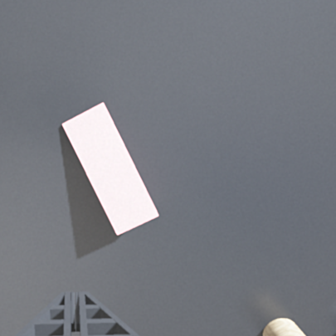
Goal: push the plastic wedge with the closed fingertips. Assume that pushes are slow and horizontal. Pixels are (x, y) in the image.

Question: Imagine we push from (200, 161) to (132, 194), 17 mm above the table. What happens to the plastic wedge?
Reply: It slides, and turns clockwise by about 15° (seen from above).
